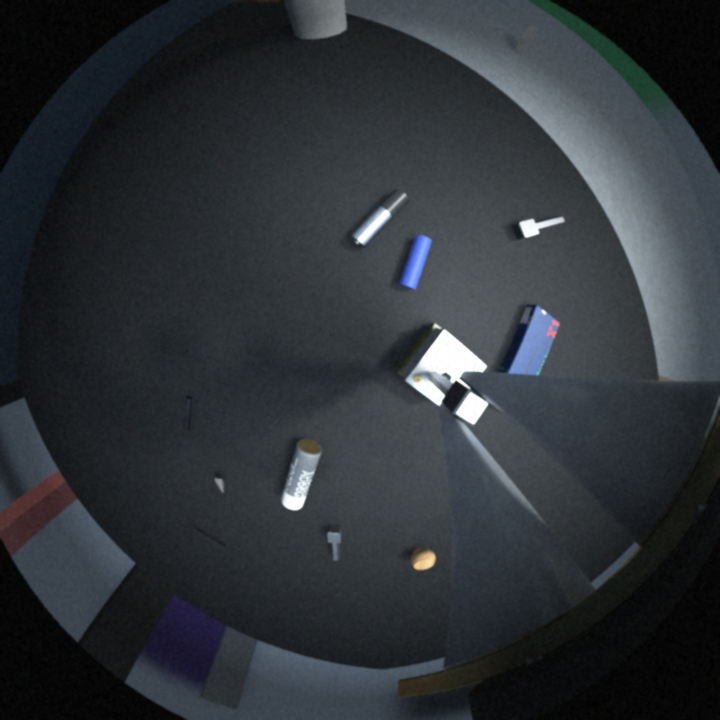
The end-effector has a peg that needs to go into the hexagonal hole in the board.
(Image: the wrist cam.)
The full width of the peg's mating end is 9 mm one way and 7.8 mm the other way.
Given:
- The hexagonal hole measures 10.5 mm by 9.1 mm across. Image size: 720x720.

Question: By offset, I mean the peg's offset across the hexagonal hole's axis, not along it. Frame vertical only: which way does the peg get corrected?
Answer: Toward the bottom

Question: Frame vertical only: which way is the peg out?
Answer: Toward the top

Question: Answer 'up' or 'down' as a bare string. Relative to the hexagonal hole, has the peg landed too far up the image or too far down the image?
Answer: up

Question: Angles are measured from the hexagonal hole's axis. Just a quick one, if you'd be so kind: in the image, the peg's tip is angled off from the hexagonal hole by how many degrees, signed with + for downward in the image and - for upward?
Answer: +2°

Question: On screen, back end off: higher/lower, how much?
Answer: Higher, 2°

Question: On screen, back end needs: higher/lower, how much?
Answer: Lower, 2°

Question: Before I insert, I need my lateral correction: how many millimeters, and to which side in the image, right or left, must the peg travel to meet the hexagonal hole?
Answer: 7.5 mm, right

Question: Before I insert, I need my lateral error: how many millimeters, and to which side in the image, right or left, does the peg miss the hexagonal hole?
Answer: 7.5 mm, left

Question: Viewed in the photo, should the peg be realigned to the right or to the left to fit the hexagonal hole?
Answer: Right
